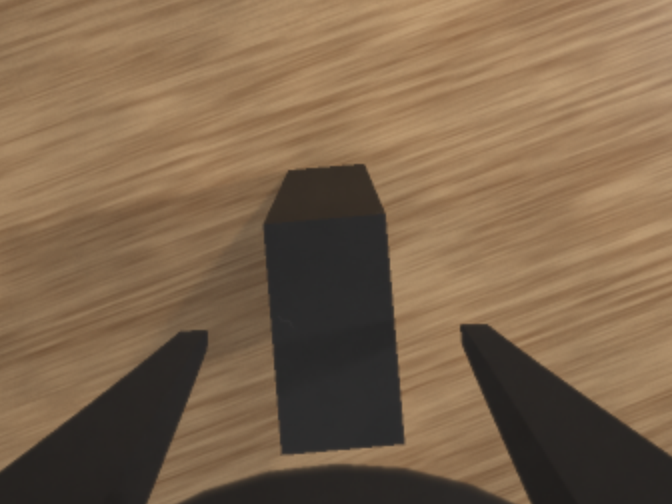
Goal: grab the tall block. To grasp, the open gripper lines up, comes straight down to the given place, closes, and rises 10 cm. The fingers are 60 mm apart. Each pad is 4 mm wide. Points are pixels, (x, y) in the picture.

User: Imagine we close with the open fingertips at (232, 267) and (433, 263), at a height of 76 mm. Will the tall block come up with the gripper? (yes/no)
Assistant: yes
